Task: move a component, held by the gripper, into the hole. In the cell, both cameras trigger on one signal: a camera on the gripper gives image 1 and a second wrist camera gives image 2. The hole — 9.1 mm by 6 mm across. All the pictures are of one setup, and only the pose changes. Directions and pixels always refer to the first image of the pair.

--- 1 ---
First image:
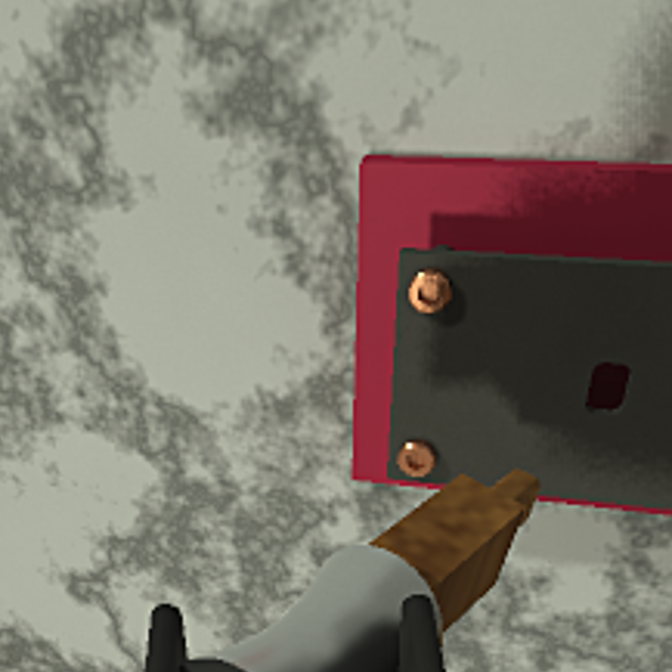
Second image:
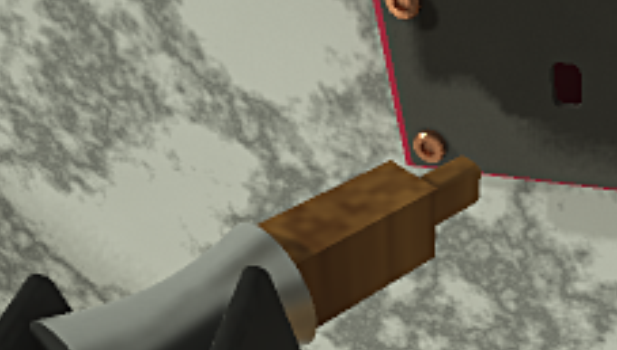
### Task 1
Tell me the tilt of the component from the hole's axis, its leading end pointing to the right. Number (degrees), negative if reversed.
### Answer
21
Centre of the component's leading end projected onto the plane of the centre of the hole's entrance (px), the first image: [531, 423]

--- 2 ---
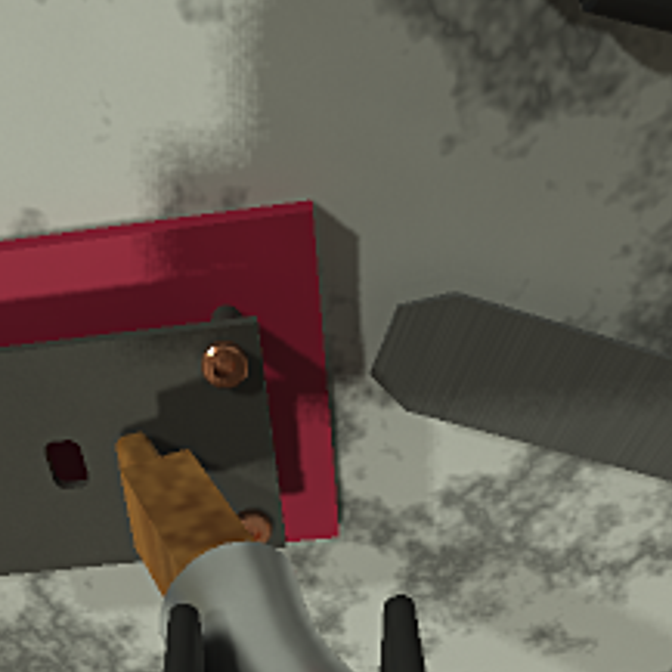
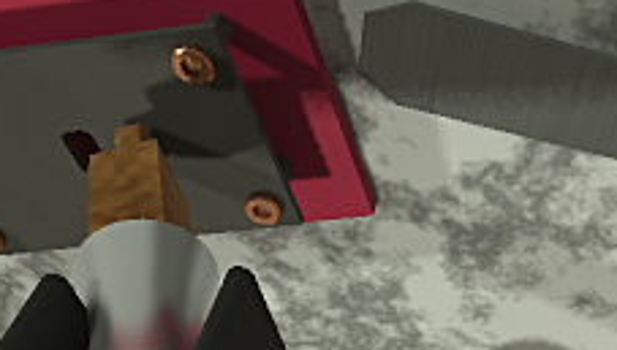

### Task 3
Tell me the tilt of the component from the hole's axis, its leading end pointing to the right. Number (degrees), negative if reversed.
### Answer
-21
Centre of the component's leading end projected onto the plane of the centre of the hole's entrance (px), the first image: [135, 451]

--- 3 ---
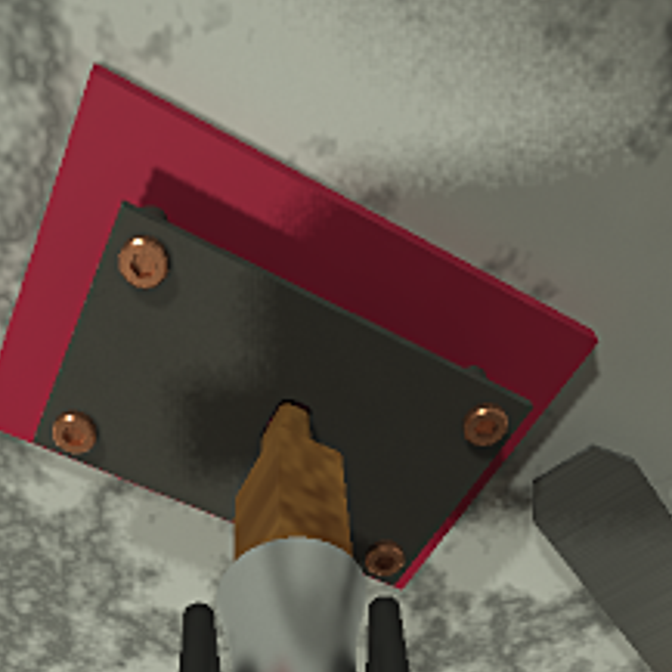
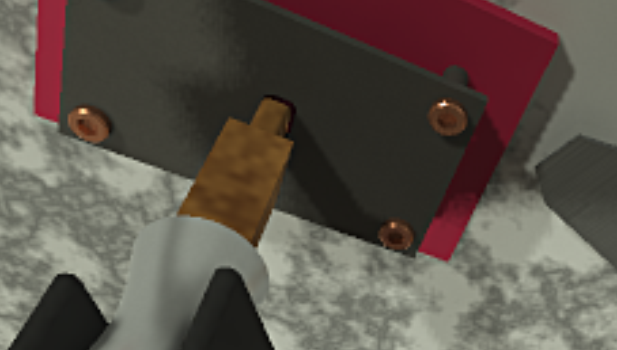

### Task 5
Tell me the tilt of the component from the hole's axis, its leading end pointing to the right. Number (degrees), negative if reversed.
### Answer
0
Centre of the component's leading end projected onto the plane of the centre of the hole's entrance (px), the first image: [285, 424]

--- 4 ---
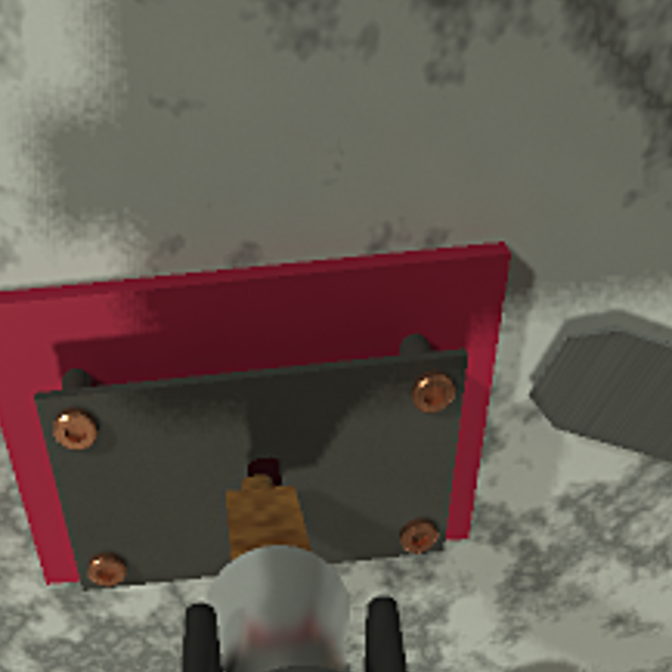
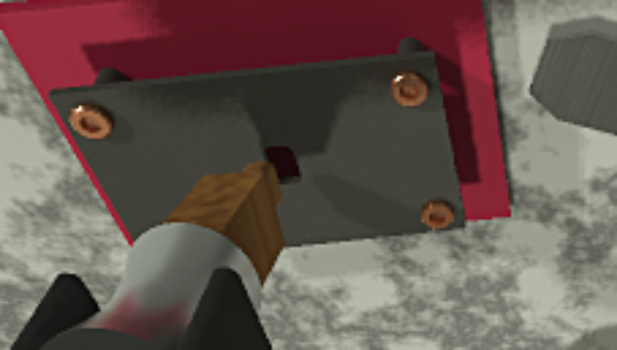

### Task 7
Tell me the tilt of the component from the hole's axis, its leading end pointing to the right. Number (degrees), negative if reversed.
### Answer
0
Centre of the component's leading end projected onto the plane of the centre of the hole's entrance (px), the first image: [253, 474]
